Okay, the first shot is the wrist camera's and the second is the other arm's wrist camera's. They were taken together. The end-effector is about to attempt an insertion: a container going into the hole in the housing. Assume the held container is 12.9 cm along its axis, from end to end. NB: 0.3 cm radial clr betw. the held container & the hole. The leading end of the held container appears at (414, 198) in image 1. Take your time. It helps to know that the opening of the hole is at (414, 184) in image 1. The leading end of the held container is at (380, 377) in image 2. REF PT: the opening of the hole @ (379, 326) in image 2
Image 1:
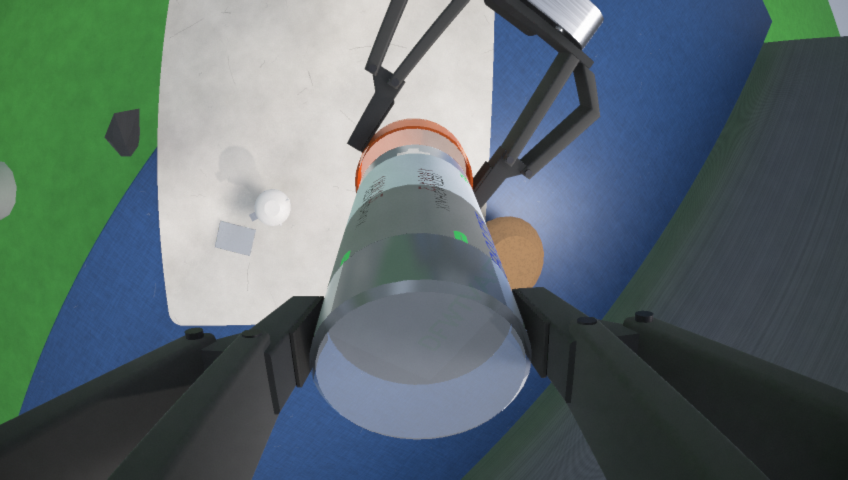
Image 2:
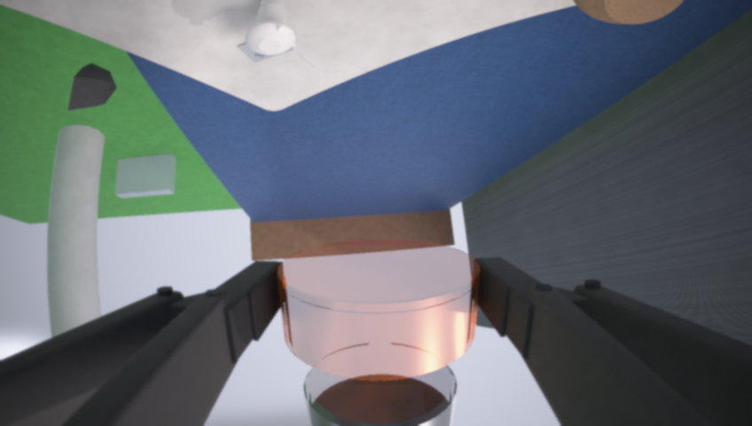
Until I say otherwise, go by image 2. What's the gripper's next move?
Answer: It's lined up and straight, so push it straight in.
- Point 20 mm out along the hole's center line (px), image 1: (414, 196)
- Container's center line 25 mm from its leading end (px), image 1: (415, 217)
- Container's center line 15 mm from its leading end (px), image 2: (380, 405)
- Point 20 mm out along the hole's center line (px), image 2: (380, 371)
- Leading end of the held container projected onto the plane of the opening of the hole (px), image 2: (379, 326)
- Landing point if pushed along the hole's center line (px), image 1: (414, 184)
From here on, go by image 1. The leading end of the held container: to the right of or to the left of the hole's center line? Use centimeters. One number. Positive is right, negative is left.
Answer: 0.00
